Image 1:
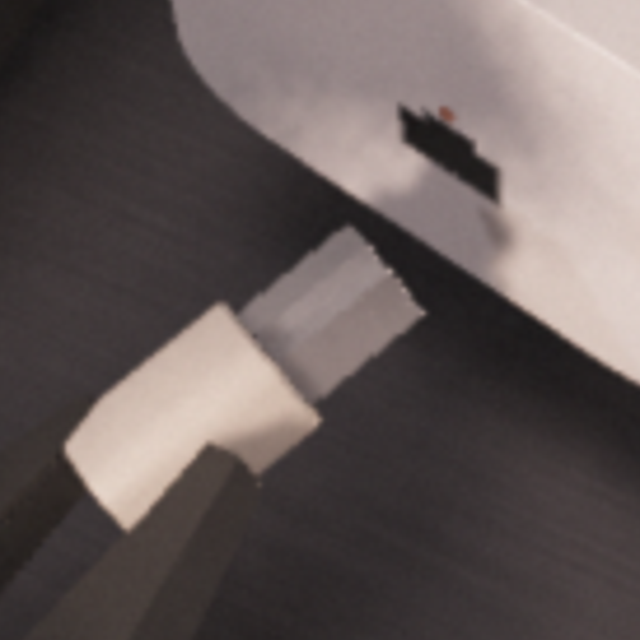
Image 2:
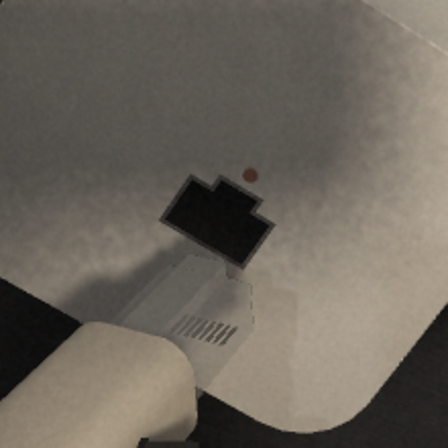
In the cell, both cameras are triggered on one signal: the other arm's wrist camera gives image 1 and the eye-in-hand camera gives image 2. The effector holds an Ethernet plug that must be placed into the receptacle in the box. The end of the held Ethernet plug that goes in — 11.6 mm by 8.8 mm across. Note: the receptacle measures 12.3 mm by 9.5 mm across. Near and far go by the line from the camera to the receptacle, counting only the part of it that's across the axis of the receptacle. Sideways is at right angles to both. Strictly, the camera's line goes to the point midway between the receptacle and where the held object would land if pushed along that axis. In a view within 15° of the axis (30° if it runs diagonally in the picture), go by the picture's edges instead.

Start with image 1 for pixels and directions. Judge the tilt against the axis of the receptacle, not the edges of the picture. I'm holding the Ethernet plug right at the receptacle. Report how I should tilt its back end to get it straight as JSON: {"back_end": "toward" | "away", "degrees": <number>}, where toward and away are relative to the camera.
{"back_end": "toward", "degrees": 17.1}

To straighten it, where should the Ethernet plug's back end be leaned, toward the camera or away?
It should be leaned toward the camera.

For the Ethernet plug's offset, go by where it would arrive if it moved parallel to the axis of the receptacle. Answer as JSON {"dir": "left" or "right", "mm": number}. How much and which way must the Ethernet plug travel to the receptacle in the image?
{"dir": "left", "mm": 3}

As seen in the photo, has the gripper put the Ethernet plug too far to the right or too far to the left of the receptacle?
It has put it too far to the right.

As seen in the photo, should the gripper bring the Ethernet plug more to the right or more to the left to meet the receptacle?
It should bring it more to the left.

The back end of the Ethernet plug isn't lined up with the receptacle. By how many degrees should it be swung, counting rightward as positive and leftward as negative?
+9.6°

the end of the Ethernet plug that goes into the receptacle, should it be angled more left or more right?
left

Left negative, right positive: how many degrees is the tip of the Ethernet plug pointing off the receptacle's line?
9.6°
